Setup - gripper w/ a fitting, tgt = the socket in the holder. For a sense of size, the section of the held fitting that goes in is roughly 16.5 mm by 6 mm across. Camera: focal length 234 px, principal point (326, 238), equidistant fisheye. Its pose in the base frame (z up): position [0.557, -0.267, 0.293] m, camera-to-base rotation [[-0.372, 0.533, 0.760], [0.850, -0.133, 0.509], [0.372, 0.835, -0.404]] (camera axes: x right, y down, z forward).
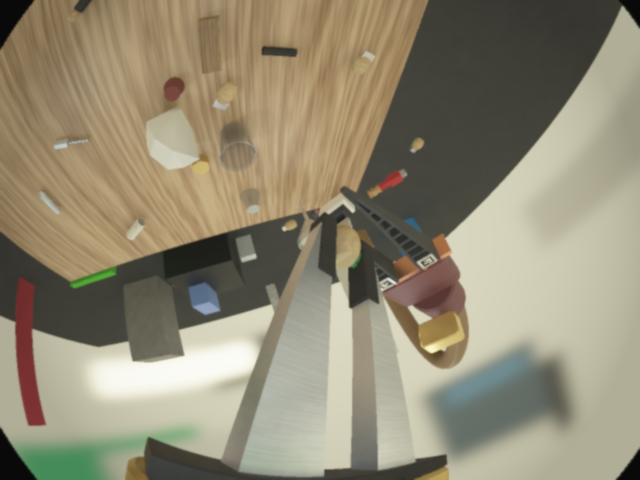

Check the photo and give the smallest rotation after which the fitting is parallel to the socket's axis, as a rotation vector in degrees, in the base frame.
[1, 4, 3]
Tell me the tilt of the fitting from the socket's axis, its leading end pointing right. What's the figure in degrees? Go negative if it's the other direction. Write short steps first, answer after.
Leading end at (340, 226)
30 mm back along its center line: (343, 257)
If it were straight, that would be at (340, 260)
The difference has a component of 2.9 px right
At about 1.91 px/mm, that's 2.9 / 1.91 = 1.5 mm
Its rear end leans asin(1.5 / 30) = 3° that way, so its leading end points left
Answer: -3
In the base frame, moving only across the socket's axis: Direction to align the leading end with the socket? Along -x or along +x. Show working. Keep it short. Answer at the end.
Move right ≈ -2.8 mm, along [-0.40, 0.82, 0.40]
Move farther from the camera ≈ 2.1 mm, along [0.89, 0.24, 0.40]
x: -2.8 × -0.4 + 2.1 × 0.89 = 3.0 mm
Answer: +x
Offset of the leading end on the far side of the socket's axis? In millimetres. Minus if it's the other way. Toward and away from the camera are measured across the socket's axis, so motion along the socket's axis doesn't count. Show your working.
Leading end at (340, 226), socket at (336, 222)
Gap along the axis ≈ 7.4 mm
Pushed straight in, it lands at (340, 220)
Its miss has a component of 2.7 px closer to the camera
Scale that way ≈ 1.26 px/mm
Offset = 2.7 / 1.26 = 2.1 mm
Answer: -2.1
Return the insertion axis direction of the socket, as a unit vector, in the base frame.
[0.23, 0.52, -0.82]
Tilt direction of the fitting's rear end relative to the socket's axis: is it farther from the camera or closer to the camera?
closer
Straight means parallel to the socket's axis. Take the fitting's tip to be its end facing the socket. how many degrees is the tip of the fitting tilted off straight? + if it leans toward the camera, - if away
-4°
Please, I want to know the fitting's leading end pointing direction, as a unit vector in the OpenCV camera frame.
[0.00, -0.58, 0.81]
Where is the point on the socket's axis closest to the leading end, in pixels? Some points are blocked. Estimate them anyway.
(336, 229)
